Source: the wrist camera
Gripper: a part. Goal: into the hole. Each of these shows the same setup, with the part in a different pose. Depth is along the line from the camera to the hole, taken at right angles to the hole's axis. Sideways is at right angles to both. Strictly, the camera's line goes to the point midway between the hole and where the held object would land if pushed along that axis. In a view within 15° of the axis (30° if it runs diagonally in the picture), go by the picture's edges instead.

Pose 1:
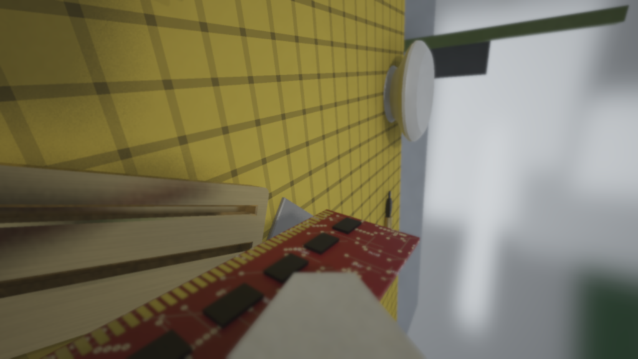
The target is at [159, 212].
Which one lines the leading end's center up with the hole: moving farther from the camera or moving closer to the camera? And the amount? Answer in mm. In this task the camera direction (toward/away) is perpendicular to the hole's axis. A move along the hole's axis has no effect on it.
8 mm closer
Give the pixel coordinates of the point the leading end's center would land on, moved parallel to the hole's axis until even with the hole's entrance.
[177, 228]
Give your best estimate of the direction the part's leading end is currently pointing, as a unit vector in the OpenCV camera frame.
[-0.83, -0.20, 0.52]

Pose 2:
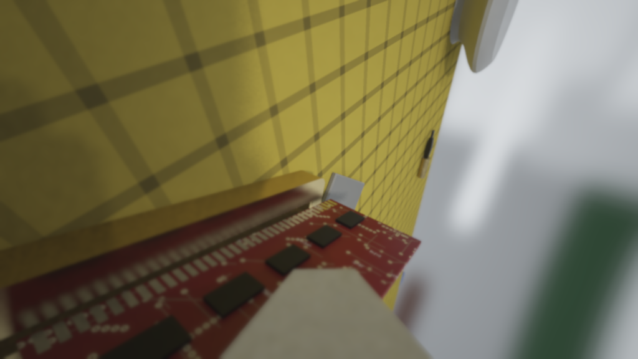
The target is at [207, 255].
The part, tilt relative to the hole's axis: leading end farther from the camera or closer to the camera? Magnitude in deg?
0 degrees
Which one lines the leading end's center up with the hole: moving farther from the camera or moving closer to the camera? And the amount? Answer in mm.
6 mm closer
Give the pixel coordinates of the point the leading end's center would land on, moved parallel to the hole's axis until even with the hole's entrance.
[243, 237]
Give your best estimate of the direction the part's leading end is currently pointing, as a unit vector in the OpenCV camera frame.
[-0.80, -0.35, 0.49]

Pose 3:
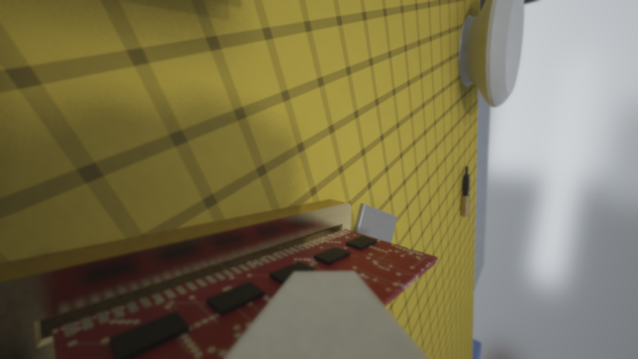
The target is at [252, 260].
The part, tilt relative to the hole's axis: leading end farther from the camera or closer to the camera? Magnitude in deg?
1 degree farther
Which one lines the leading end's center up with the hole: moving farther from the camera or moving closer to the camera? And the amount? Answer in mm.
0 mm
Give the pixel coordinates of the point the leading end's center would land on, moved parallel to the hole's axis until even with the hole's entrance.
[253, 259]
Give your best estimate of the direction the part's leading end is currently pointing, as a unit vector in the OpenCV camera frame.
[-0.74, -0.12, 0.66]
